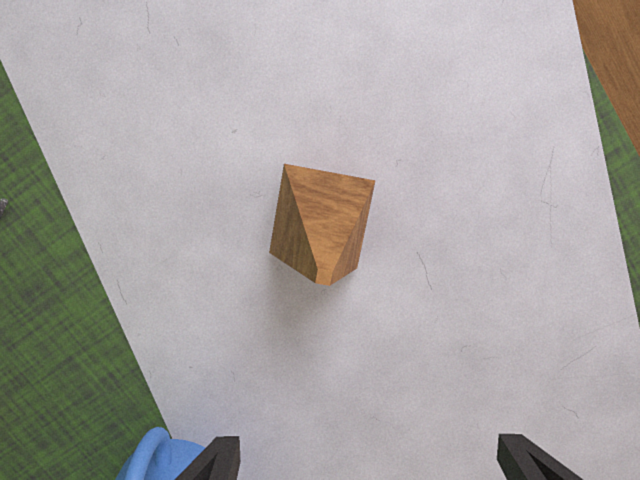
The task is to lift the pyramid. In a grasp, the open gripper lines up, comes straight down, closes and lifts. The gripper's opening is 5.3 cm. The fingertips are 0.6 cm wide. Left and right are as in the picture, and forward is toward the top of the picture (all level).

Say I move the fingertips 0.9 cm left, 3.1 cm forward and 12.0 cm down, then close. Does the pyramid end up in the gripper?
No

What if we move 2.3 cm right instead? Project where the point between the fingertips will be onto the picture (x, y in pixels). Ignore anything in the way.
[478, 447]
